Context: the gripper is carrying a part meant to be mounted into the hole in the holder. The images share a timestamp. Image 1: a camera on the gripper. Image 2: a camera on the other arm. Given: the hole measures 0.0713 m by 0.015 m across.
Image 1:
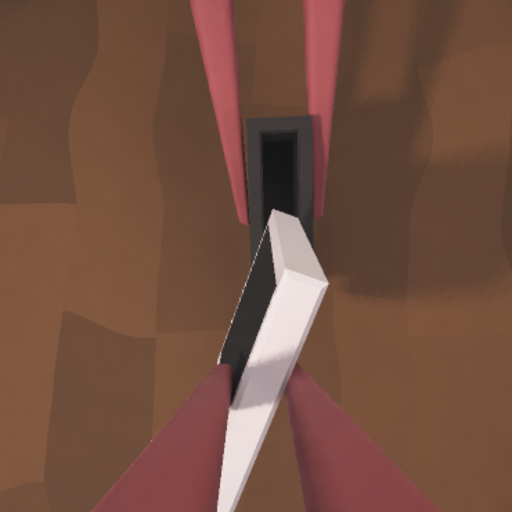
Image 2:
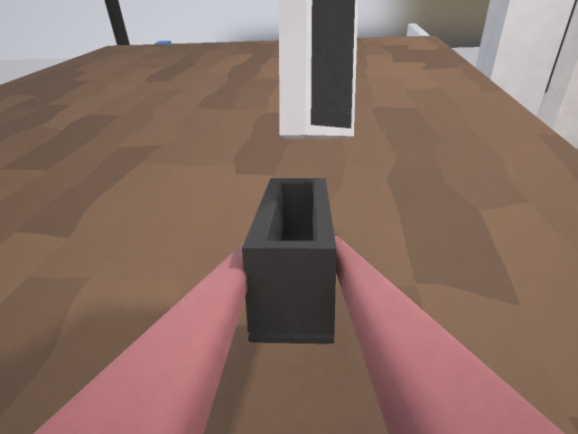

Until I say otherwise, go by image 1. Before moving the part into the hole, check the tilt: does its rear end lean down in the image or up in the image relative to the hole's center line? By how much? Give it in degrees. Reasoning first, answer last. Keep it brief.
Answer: Leading end at [256, 290]
50 mm back along its center line: [256, 331]
If it were straight, that would be at [257, 309]
The difference has a component of 21.7 px down in the image
At about 3.03 px/mm, that's 21.7 / 3.03 = 7.2 mm
Its rear end leans asin(7.2 / 50) = 8° that way, so its leading end points up in the image
So: 8° down
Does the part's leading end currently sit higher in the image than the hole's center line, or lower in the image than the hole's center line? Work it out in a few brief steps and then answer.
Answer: Leading end at [256, 290], hole at [281, 218]
Gap along the axis ≈ 21.3 mm
Pushed straight in, it lands at [255, 284]
Its miss has a component of 66.3 px down in the image
Scale that way ≈ 2.29 px/mm
Offset = 66.3 / 2.29 = 29.0 mm
So: Lower
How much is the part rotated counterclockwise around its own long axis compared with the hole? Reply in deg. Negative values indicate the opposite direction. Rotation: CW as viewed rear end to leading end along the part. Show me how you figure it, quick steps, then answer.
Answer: Across its leading end, its midline runs from [247, 287] to [264, 293]
Matched to the hole, that would run from [246, 290] to [265, 290]
So it's rolled about 21° clockwise
So: -21
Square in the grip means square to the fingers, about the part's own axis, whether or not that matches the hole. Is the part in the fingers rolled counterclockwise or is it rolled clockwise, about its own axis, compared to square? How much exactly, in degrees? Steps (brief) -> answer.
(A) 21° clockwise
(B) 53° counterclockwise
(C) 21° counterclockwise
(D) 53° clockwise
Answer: Across its leading end, its midline runs from [247, 287] to [264, 293]
Square in the fingers, that would run from [246, 290] to [265, 290]
So it's rolled about 21° clockwise
So: A
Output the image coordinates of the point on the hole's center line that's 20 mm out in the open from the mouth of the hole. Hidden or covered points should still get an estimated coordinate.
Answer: [283, 218]
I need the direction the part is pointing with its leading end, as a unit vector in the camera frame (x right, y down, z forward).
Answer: [0.03, -0.33, 0.94]
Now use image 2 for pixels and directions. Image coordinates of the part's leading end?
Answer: [322, 138]
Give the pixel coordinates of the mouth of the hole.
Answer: [294, 203]
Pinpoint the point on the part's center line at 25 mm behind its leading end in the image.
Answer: [323, 79]
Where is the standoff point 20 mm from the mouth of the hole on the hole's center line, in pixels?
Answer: [293, 153]
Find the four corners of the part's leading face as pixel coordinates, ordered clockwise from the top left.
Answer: [284, 138], [303, 138], [350, 138], [336, 138]
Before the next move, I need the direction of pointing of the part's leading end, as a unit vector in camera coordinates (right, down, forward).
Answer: [0.00, 0.98, 0.20]
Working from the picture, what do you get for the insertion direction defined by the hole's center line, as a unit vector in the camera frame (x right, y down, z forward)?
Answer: [0.02, 0.94, 0.34]
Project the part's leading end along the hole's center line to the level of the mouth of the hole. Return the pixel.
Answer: [322, 185]
